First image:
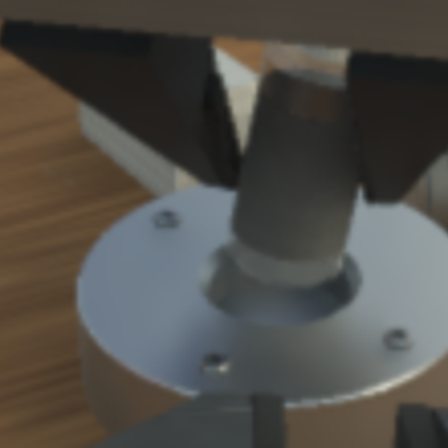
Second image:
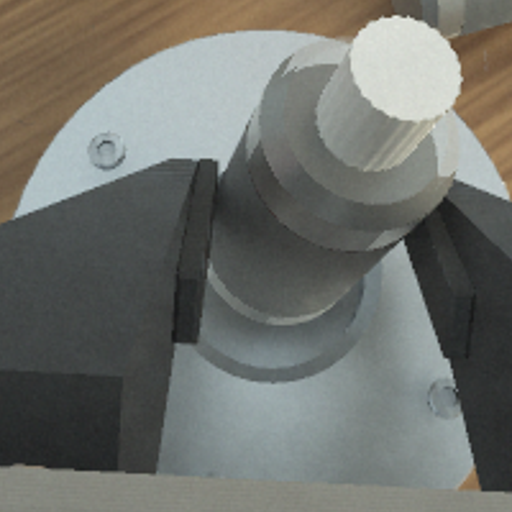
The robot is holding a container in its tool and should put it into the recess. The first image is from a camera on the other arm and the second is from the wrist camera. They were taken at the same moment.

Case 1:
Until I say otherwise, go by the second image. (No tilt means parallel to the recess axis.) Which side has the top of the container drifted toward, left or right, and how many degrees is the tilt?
Right, 9°
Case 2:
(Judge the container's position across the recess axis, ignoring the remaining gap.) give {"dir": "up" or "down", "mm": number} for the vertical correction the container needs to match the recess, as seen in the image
{"dir": "down", "mm": 2}
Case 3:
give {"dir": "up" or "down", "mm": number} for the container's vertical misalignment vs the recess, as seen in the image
{"dir": "up", "mm": 2}
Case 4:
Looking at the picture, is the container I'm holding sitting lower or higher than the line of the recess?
higher
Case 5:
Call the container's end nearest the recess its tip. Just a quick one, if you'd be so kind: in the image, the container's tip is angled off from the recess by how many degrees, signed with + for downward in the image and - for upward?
+6°
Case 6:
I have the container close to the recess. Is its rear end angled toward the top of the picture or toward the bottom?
Top
